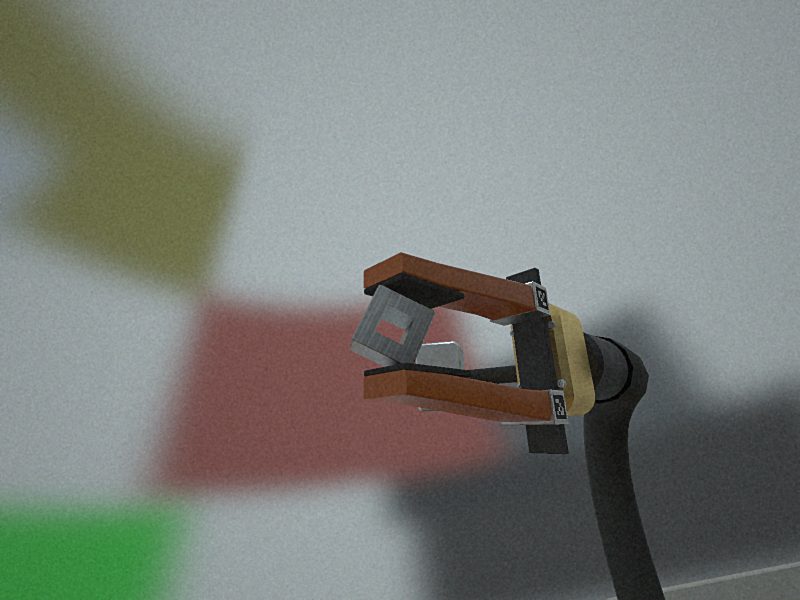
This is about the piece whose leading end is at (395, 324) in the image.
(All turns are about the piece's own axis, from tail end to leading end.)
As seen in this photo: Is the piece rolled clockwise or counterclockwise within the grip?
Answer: clockwise

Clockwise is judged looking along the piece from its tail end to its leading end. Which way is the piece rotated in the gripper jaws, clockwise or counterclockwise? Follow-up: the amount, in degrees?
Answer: counterclockwise, 26°

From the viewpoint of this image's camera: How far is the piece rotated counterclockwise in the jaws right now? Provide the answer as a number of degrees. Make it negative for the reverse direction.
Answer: -26

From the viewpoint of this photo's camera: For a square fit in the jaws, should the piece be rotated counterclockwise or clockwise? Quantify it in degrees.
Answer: counterclockwise, 26°
